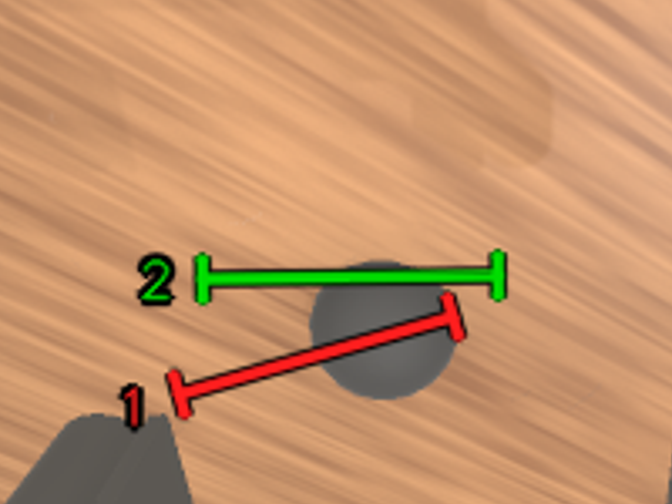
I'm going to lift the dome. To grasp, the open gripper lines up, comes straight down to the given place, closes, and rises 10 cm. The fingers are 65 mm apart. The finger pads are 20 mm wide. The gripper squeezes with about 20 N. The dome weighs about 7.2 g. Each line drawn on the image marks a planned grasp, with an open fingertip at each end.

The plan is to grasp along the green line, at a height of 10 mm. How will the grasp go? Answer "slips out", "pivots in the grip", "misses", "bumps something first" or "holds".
slips out
